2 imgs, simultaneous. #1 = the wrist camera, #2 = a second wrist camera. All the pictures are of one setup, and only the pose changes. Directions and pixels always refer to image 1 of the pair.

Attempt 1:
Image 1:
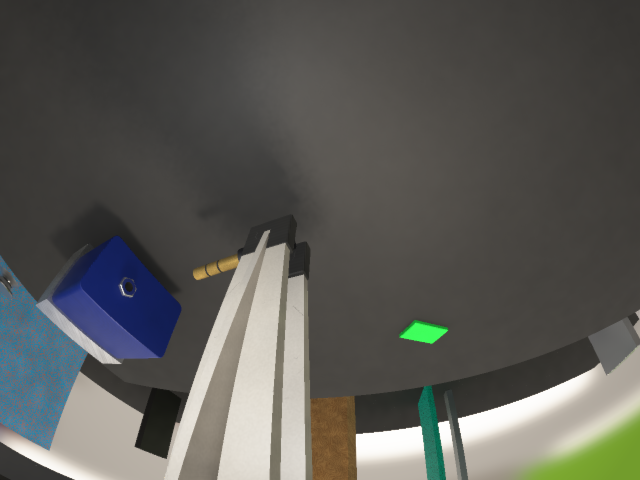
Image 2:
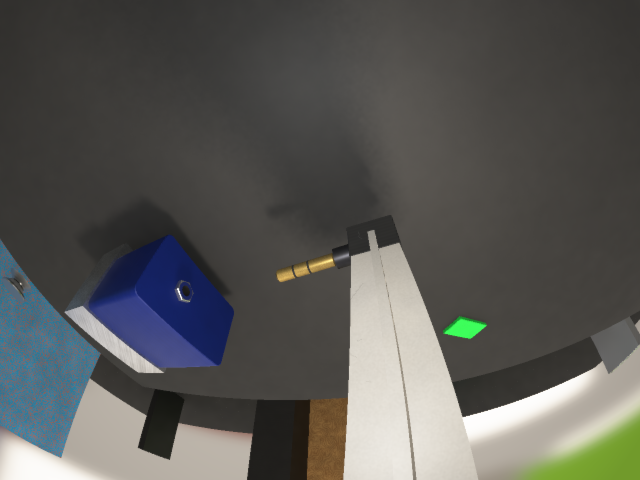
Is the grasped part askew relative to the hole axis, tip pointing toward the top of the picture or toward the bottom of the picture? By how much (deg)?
down, 1.6°

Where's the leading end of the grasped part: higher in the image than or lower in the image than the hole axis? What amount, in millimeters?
lower, 5.0 mm

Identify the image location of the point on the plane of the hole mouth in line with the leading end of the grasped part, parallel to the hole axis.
(132, 293)

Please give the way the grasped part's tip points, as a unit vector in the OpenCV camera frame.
[-0.93, 0.30, 0.20]

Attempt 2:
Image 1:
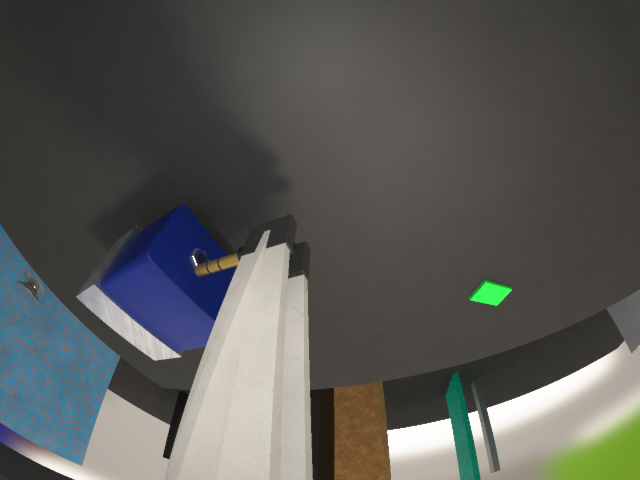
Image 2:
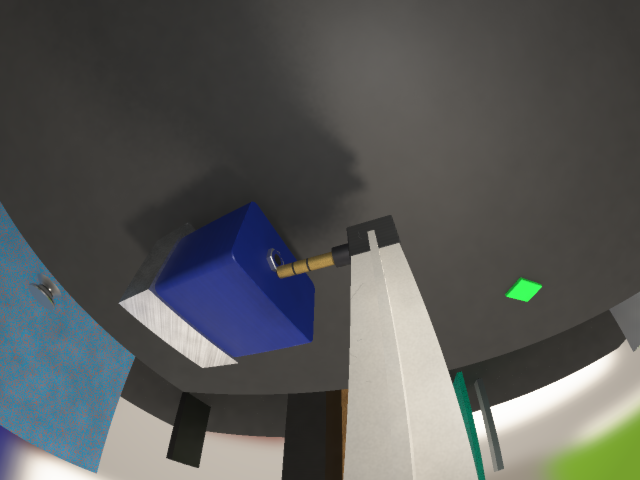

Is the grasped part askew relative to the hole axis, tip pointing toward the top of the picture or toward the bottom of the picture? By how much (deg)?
up, 4.5°

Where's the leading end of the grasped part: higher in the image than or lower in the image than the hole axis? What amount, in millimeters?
lower, 5.3 mm

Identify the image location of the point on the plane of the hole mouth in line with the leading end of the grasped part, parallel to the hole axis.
(194, 272)

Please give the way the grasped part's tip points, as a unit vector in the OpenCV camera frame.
[-0.93, 0.27, 0.25]

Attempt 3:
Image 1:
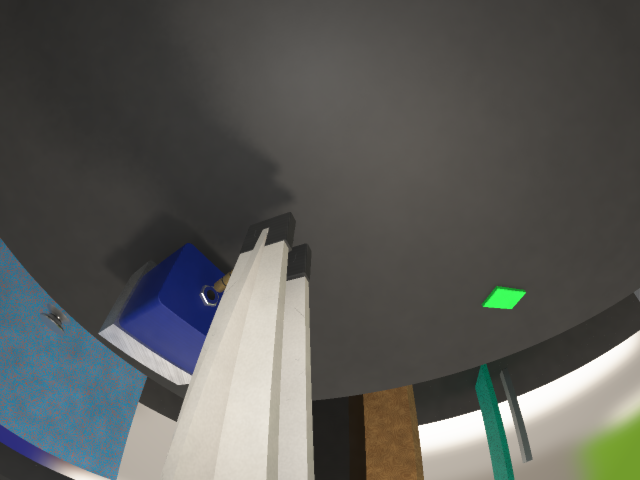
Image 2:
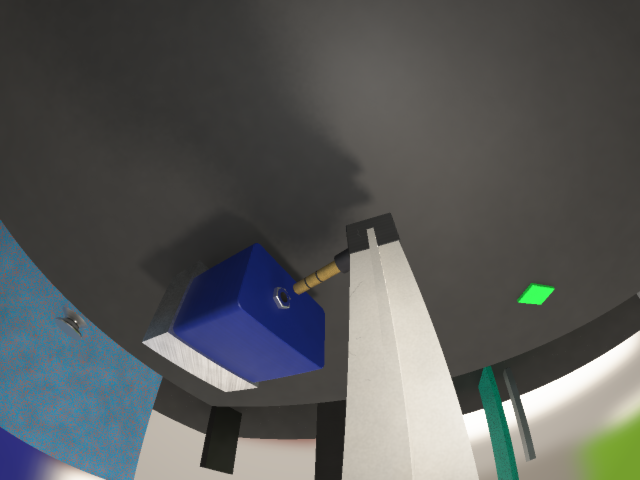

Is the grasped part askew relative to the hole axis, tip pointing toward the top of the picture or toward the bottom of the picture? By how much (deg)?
down, 6.6°

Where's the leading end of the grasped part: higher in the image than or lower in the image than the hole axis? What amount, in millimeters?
higher, 1.9 mm

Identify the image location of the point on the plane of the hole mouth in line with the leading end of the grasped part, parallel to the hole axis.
(205, 294)

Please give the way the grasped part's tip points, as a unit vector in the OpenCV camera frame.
[-0.75, 0.49, 0.45]

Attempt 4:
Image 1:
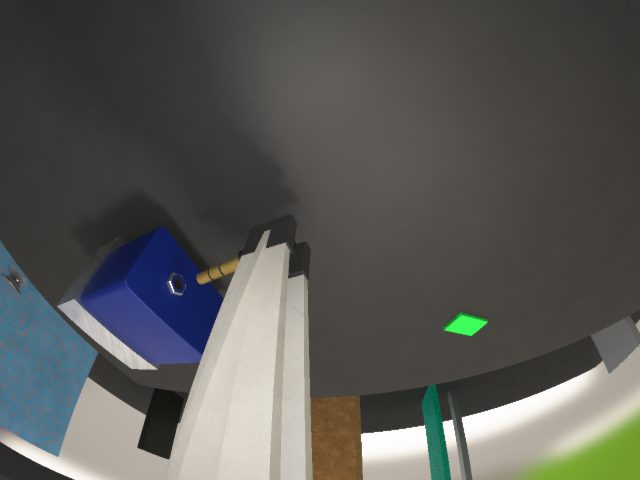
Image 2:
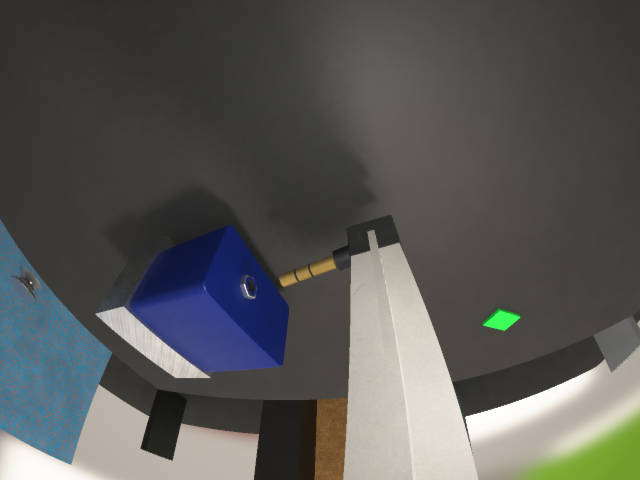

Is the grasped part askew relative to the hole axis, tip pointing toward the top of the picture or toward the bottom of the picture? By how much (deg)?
down, 5.4°

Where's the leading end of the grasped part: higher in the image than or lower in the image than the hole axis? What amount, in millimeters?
lower, 1.0 mm

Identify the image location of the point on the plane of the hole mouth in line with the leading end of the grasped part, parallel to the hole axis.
(175, 286)

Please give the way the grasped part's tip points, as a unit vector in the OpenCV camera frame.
[-0.90, 0.36, 0.24]

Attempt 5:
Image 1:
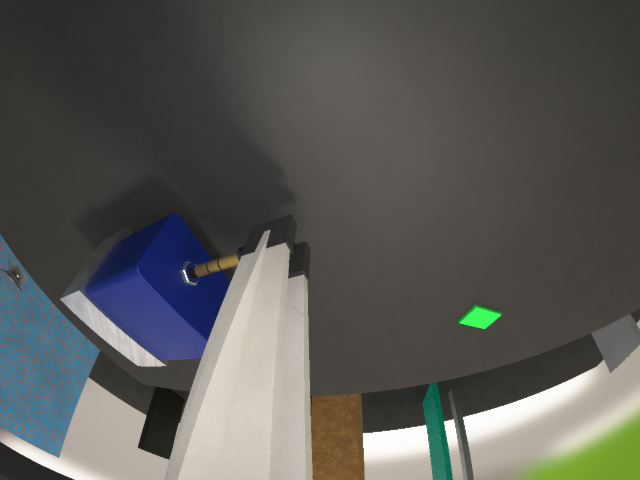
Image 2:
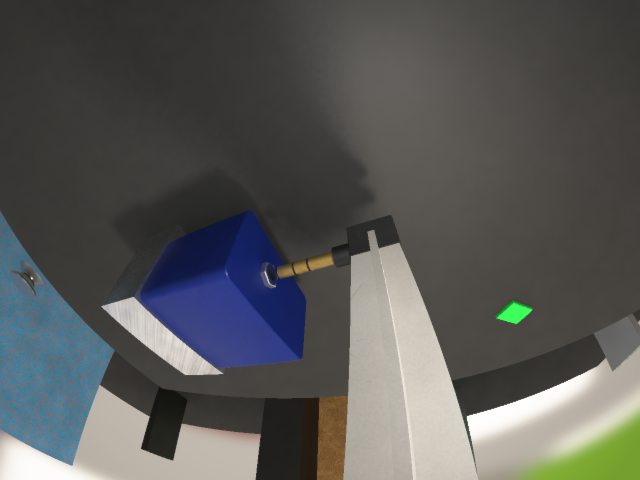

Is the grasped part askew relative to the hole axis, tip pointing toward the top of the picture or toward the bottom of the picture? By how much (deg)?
0.0°

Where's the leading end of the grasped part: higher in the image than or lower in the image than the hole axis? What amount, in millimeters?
0.0 mm

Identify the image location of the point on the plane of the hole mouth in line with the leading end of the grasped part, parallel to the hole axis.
(192, 272)

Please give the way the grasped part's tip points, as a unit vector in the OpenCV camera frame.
[-0.93, 0.27, 0.25]
